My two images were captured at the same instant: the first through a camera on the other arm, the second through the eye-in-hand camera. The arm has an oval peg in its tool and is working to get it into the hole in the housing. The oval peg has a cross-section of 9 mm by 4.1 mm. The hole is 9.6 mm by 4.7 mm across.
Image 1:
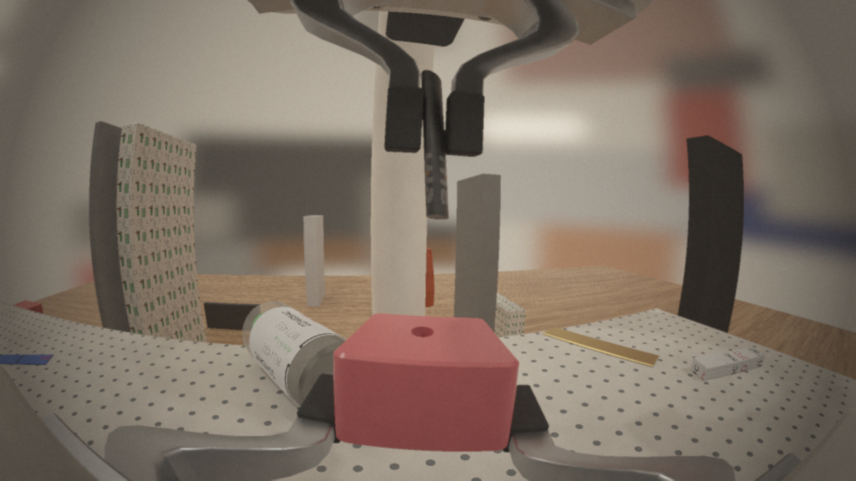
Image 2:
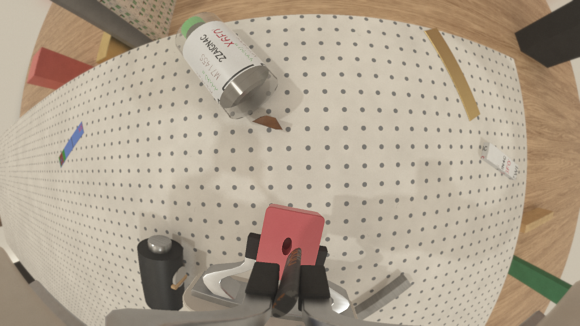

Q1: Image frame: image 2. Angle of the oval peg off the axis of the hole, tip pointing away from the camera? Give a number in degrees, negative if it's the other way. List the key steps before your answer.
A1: If it were straight, the oval peg would be seen about 20° from end-on
It's seen about 19° from end-on
Its back end leans 20 - 19 = 1° towards the camera, so its tip points away from the camera
=> 1

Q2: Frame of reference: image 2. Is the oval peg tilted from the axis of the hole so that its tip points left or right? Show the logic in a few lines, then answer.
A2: Tip at [293, 257]
30 mm back along its center line: [286, 295]
If it were straight, that would be at [297, 296]
The difference has a component of 10.9 px left
At about 4.17 px/mm, that's 10.9 / 4.17 = 2.6 mm
Its back end leans asin(2.6 / 30) = 5° that way, so its tip points right
=> Right

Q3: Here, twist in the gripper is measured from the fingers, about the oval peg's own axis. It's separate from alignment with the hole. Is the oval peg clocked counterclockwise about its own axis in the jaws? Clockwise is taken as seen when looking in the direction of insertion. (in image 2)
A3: No

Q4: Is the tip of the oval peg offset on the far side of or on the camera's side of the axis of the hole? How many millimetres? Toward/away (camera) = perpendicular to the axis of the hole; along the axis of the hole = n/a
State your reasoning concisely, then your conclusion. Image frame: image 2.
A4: Image 2: tip at [293, 257], hole at [286, 246]
Image 1: tip at [437, 217], hole at [422, 331]
Let g be the gap along the axis, d the offset away from image 2's camera, and s the offset to the right in image 2
s ≈ 2.7 mm
In image 2 it looks 4.2 mm out along the axis: 0.29 g + 0.96 d - 0.04 s = 4.2
In image 1 it looks 24.1 mm out along the axis: 0.97 g - 0.23 d + 0.05 s = 24.1
Solving: g = 24.0 mm, d = -2.8 mm
=> 2.8 mm to the camera's side

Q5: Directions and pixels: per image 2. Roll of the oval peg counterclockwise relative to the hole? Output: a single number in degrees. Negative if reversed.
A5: -21

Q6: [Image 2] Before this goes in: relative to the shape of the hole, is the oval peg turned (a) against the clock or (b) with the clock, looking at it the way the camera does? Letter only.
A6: b
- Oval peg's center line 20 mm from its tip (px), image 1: [434, 130]
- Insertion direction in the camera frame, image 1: [-0.05, 1.00, -0.06]
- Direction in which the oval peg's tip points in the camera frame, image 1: [0.04, 1.00, -0.05]
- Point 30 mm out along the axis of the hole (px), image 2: [286, 270]
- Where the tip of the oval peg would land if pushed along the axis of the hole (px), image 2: [292, 241]
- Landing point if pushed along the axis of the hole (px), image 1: [432, 328]

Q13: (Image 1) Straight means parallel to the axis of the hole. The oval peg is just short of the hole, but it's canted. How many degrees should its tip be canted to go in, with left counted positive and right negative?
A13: +5°
